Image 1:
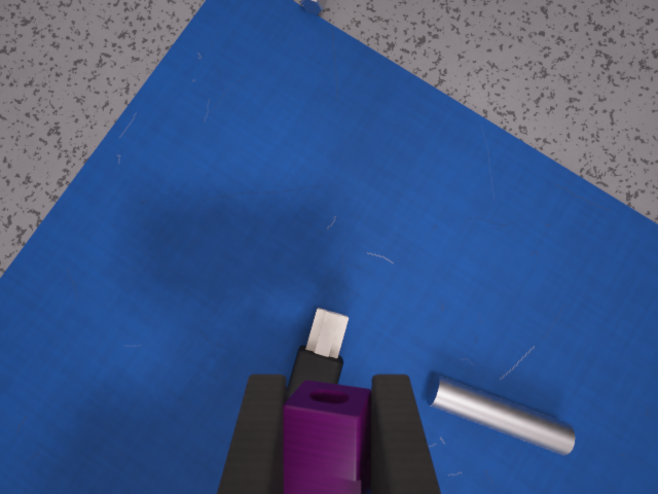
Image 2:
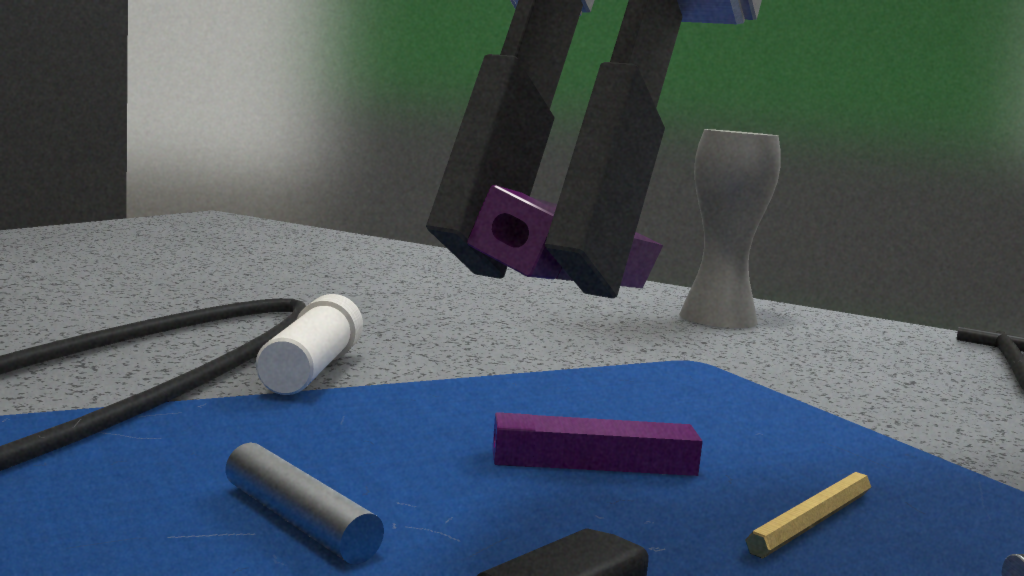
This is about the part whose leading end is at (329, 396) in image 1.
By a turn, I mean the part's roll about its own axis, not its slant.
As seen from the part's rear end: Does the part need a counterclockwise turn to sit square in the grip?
No
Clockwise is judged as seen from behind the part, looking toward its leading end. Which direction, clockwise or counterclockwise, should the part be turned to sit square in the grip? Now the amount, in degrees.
Clockwise, 16.9°
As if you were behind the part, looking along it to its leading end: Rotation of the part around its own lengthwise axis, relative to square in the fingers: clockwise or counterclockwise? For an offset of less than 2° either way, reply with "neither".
Counterclockwise
